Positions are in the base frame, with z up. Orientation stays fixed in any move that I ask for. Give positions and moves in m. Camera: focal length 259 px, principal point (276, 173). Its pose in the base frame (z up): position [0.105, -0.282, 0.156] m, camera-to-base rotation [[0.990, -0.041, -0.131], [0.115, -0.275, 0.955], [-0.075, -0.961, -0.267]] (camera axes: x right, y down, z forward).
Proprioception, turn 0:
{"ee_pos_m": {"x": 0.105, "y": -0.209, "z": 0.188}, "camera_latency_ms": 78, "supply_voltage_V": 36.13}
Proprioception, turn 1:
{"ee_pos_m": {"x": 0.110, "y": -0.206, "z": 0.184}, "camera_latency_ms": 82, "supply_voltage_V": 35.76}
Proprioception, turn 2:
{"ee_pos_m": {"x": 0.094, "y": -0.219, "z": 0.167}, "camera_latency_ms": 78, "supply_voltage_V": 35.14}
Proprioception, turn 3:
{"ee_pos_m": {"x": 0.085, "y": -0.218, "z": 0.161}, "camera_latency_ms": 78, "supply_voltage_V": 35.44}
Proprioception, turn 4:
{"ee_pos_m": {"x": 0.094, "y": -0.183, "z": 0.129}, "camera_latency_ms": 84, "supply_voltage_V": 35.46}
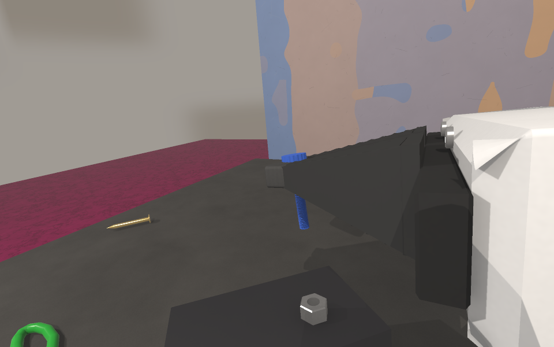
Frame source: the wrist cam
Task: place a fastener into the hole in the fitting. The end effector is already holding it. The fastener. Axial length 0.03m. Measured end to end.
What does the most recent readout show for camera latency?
84 ms
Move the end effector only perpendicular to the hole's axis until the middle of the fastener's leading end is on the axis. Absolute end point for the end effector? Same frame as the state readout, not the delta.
{"x": 0.095, "y": -0.187, "z": 0.129}
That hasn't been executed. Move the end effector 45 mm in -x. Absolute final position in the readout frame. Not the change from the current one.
{"x": 0.049, "y": -0.183, "z": 0.129}
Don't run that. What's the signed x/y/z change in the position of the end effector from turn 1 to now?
{"x": -0.016, "y": 0.023, "z": -0.055}
